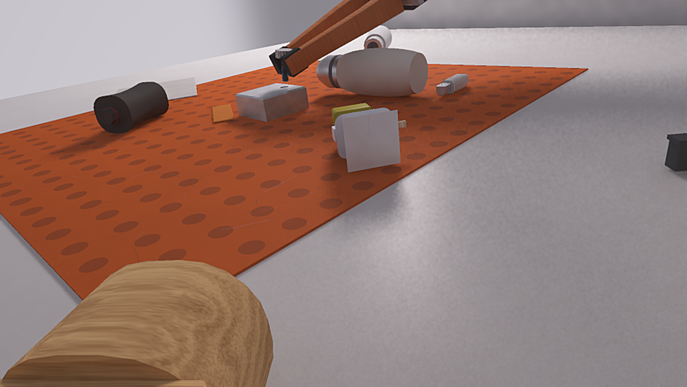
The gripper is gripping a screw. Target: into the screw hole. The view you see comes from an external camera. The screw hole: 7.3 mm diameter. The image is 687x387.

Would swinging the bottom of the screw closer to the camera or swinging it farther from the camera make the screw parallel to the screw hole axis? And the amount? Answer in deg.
Can't tell exactly from this view: somewhere between 7° closer and 26° farther. A closer look or another angle would help.
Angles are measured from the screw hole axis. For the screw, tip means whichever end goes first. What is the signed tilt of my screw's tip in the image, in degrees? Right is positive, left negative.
-7°
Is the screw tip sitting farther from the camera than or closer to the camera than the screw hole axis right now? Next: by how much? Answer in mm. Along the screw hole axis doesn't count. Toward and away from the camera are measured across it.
Unclear from this view: somewhere between 20.0 mm closer and 0.0 mm. A closer look or another angle would help.
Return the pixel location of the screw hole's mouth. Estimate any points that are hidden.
[284, 86]
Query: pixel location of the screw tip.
[285, 81]
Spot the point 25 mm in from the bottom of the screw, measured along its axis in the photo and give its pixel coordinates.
[283, 50]
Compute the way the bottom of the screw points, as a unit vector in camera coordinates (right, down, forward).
[-0.01, 0.90, 0.44]
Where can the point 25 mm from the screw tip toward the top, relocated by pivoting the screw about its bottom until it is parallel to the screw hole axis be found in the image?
[280, 50]
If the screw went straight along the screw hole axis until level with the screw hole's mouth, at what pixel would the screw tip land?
[286, 87]
